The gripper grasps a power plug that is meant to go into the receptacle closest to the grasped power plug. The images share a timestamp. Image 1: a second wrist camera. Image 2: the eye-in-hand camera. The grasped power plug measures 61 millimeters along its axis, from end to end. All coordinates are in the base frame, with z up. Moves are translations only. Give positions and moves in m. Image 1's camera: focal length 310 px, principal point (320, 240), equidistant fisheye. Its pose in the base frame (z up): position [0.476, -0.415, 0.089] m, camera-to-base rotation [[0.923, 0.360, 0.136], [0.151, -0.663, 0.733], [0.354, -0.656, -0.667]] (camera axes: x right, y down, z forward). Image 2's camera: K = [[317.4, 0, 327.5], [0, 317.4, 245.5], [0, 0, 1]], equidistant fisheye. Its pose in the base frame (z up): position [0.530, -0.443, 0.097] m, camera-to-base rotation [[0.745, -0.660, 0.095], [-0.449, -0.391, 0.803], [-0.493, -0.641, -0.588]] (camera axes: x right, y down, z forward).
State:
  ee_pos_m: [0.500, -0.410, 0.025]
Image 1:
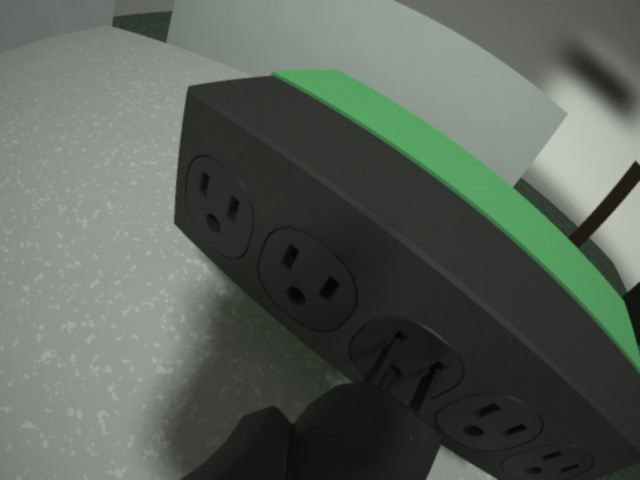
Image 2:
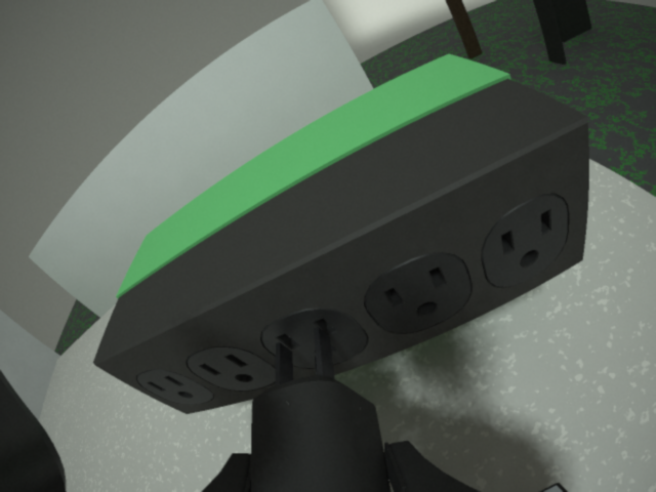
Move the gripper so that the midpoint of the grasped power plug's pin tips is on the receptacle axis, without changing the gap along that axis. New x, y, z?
[0.501, -0.410, 0.024]
